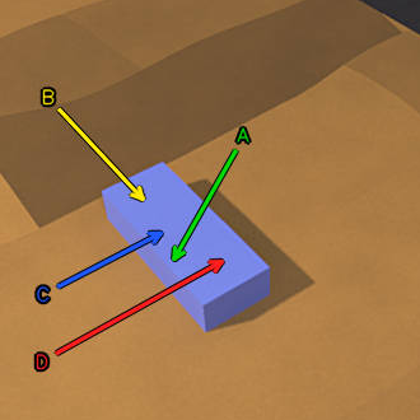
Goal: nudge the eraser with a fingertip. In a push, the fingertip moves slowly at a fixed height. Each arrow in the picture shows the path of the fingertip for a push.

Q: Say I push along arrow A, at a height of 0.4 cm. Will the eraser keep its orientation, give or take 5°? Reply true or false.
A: false
